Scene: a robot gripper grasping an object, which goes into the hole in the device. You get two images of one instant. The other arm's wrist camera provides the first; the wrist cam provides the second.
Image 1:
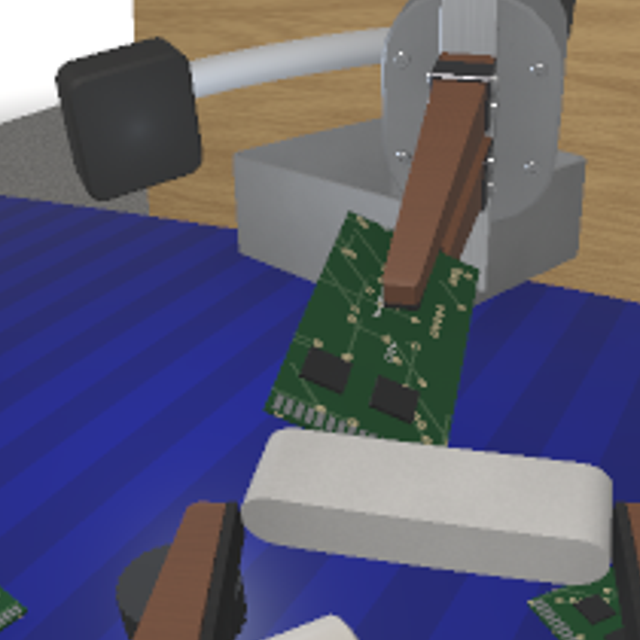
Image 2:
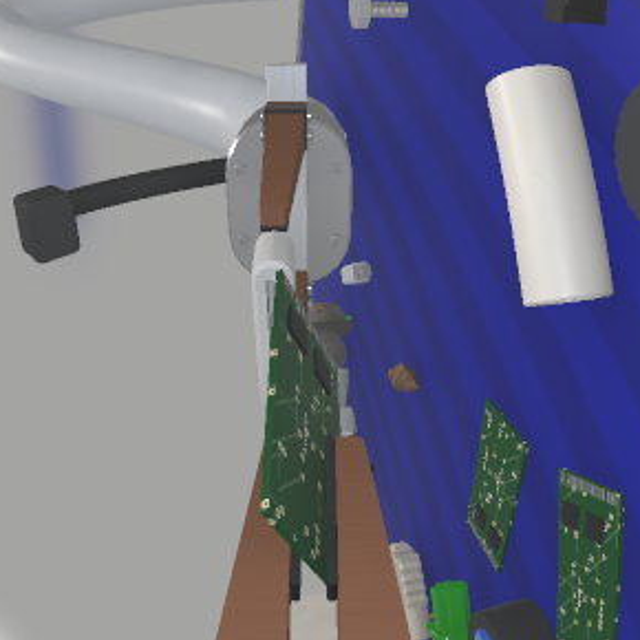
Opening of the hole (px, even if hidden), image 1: [408, 459]
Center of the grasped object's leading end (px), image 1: [352, 446]

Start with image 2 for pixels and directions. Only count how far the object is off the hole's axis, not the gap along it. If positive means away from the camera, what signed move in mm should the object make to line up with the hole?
+13 mm

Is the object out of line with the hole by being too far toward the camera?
Yes
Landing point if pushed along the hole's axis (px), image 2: [308, 297]
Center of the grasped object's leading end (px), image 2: [308, 321]
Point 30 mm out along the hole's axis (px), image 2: [267, 413]
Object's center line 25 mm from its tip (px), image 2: [308, 392]

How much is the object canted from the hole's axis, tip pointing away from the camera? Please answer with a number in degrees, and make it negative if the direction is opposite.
1
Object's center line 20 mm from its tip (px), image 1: [374, 372]
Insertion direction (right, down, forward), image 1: [-0.17, 0.66, -0.73]
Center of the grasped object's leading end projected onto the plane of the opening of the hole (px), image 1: [338, 489]

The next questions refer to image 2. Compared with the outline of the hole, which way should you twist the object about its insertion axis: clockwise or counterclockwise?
Twist it clockwise.

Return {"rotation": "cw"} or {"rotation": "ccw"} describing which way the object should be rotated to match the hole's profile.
{"rotation": "cw"}
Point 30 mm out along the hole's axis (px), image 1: [438, 341]
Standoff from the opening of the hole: 10 mm

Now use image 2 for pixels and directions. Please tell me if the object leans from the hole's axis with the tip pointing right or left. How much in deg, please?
0°

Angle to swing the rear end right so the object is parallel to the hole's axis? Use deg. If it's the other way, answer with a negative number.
0
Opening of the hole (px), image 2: [273, 332]

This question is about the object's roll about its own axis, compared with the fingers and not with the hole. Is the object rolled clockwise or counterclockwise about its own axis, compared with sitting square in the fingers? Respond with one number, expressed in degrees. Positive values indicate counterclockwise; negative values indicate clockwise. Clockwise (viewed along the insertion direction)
24
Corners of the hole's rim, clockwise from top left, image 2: [265, 280], [276, 280], [280, 378], [271, 378]
